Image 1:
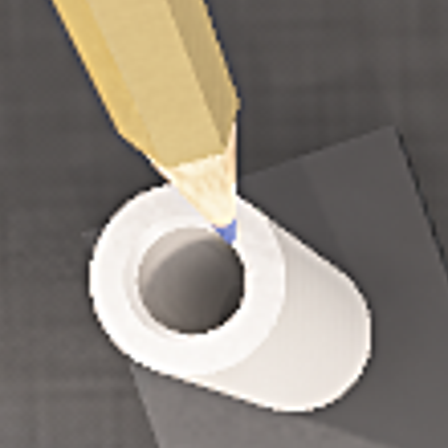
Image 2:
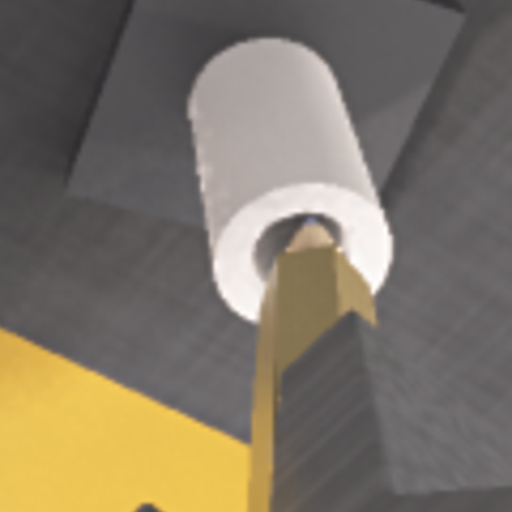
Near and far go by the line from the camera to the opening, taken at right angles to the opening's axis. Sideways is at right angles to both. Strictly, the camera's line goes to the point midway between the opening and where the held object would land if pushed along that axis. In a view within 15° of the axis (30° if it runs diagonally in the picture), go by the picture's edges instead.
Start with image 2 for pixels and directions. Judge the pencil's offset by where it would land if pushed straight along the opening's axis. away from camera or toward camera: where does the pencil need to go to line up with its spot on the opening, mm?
away from camera, 5 mm
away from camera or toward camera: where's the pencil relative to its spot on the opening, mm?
toward camera, 5 mm
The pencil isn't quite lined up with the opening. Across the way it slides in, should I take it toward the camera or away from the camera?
away
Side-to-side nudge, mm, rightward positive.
-2 mm
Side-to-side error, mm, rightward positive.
2 mm
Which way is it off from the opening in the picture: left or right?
Right
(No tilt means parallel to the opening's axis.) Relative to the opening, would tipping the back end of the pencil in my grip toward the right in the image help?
Yes
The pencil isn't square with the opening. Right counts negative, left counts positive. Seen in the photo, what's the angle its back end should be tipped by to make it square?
-4.1°
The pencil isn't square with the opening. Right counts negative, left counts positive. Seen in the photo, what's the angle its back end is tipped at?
4.1°
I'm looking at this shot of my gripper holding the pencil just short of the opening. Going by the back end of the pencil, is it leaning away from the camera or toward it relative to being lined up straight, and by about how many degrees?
Toward the camera, 17.8°
